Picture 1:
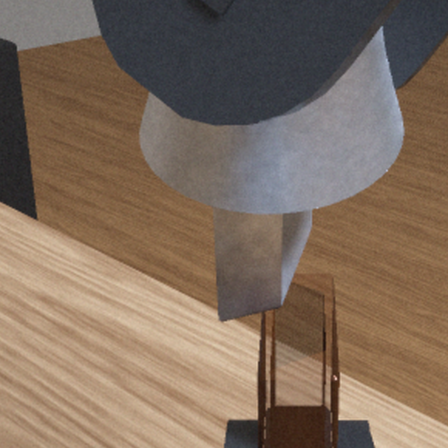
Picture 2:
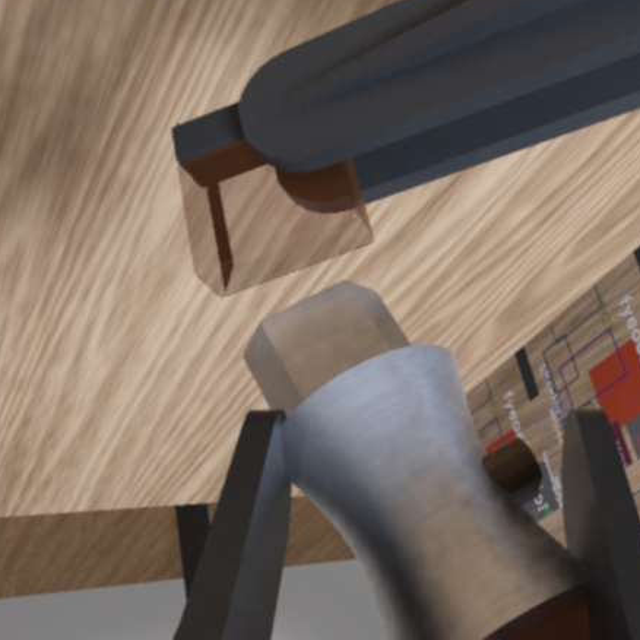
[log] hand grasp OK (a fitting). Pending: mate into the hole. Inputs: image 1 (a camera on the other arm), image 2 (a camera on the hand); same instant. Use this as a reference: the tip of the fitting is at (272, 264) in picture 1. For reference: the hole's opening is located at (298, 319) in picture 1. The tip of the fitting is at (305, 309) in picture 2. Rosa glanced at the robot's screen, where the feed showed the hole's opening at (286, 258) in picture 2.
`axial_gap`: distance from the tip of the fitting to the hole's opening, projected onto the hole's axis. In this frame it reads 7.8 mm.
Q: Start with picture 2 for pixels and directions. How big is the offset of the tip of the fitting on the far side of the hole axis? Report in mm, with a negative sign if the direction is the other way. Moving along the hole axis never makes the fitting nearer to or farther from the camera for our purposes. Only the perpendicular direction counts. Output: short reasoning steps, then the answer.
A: Picture 2: leading end at (305, 309), hole at (286, 258)
Picture 1: leading end at (272, 264), hole at (298, 319)
Let g be the gap along the axis, d the offset away from picture 2's camera, and s the offset to the right in picture 2
s ≈ 1.2 mm
In picture 2 it looks 8.2 mm out along the axis: 0.85 g + 0.52 d = 8.2
In picture 1 it looks -3.2 mm across the axis (right is positive): -0.96 d - 0.27 s = -3.2
Solving: g = 7.8 mm, d = 3.0 mm
=> 3.0

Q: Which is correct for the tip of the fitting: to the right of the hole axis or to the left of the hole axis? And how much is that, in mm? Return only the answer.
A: 1.2 mm right

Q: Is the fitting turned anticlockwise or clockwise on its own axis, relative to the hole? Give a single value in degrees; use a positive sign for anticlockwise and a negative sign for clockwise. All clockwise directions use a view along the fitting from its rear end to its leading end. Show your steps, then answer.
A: Across its leading end, its midline runs from (242, 340) to (367, 279)
Matched to the hole, that would run from (247, 348) to (363, 271)
So it's rolled about 14° clockwise
=> -14

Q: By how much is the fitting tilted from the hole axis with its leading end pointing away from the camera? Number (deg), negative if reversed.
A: 5

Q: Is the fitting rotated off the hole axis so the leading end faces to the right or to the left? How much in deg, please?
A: 15 degrees left

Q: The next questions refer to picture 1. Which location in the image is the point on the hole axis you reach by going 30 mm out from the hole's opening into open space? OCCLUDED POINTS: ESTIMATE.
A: (300, 83)

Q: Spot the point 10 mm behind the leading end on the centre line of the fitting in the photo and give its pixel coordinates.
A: (272, 199)

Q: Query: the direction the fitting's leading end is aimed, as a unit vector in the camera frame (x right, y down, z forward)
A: [-0.02, 0.72, 0.69]

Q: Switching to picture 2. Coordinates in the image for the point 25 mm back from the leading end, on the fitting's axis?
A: (382, 439)

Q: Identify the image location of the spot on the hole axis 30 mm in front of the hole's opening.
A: (325, 438)

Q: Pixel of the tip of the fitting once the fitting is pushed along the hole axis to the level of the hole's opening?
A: (296, 267)

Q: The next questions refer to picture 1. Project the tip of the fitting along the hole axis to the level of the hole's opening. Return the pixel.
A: (272, 320)
